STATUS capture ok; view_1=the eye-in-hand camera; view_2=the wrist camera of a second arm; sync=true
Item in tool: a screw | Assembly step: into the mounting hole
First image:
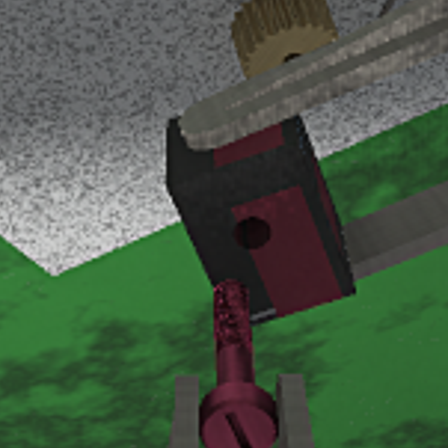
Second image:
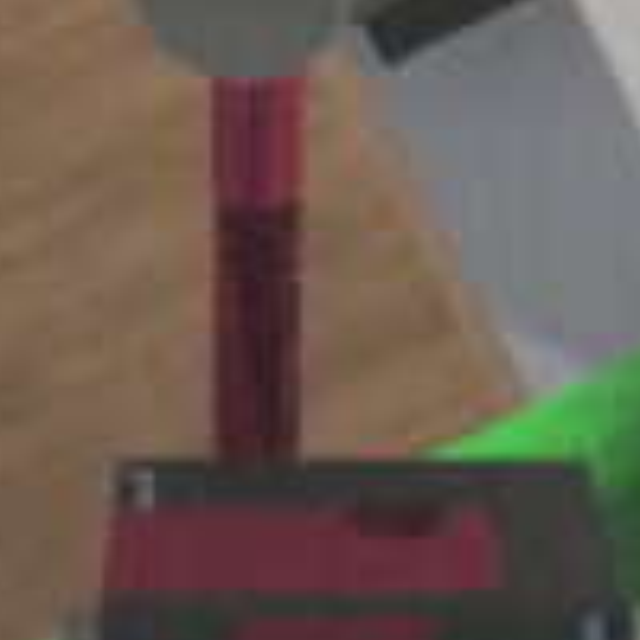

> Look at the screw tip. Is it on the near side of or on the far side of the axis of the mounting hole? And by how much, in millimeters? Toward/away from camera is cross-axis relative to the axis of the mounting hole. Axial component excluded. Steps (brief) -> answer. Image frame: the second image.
The second image: tip at [256, 450], mounting hole at [397, 518]
The first image: tip at [230, 293], mounting hole at [252, 233]
Let g be the gap along the axis, d the offset away from the second image's camera, and s the offset to the right in the second image
s ≈ -9.1 mm
In the second image it looks 4.2 mm out along the axis: 0.9 g + 0.43 d + 0.01 s = 4.2
In the first image it looks -4.5 mm across the axis (right is positive): -0.97 d - 0.23 s = -4.5
Solving: g = 1.5 mm, d = 6.8 mm
Final answer: 6.8 mm to the far side
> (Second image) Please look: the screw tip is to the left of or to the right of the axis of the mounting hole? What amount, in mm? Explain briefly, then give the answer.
Tip at [256, 450], mounting hole at [397, 518]
Gap along the axis ≈ 1.5 mm
Pushed straight in, it lands at [256, 471]
Its miss has a component of 141.5 px left
Scale that way ≈ 15.62 px/mm
Offset = 141.5 / 15.62 = 9.1 mm
Final answer: 9.1 mm left
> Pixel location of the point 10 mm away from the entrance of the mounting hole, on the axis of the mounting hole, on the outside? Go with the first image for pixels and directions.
[255, 267]
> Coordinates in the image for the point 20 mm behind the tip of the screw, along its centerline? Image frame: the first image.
[235, 369]
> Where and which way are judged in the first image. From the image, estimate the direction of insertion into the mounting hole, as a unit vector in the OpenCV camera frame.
[-0.01, -0.52, 0.85]
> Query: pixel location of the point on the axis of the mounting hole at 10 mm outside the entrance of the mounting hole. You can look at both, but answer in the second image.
[400, 370]
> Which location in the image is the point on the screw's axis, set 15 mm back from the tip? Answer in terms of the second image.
[257, 233]
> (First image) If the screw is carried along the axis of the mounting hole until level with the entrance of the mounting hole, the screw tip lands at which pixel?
[230, 288]
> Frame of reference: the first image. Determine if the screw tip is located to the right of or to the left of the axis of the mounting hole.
Left
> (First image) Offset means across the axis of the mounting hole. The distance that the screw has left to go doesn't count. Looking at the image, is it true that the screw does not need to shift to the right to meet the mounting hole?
No
